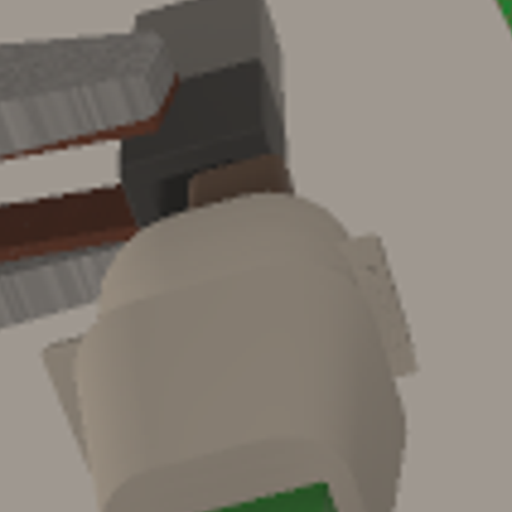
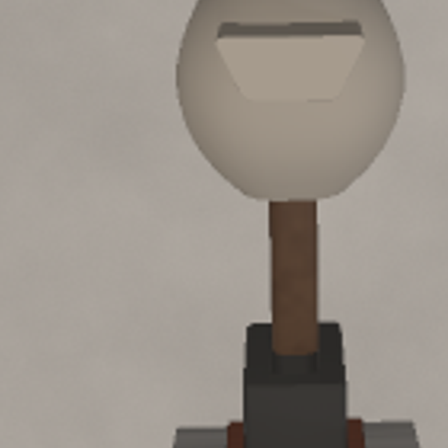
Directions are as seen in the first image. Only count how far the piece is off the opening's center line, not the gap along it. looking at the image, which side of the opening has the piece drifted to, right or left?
right
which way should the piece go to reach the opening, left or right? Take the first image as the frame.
left
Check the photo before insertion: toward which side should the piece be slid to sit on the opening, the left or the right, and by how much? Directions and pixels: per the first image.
The left, 4.6 mm
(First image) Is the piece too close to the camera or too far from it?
Too close
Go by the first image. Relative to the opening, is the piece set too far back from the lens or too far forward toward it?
Too far forward toward the lens, 1.3 mm.
